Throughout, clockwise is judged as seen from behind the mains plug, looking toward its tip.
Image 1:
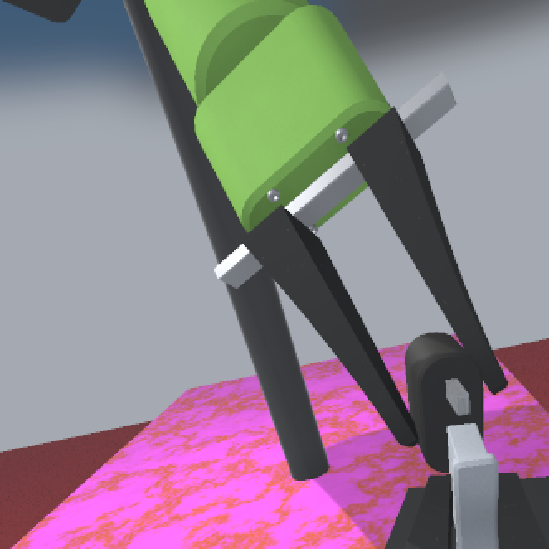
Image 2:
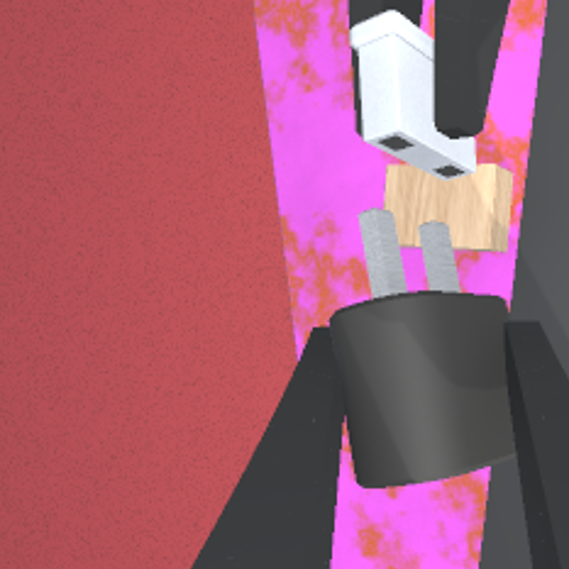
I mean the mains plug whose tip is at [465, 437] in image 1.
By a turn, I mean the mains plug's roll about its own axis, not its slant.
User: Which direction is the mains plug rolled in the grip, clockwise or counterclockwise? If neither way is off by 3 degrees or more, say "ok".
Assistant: Counterclockwise
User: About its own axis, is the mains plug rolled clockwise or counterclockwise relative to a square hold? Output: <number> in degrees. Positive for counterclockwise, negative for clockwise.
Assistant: 31
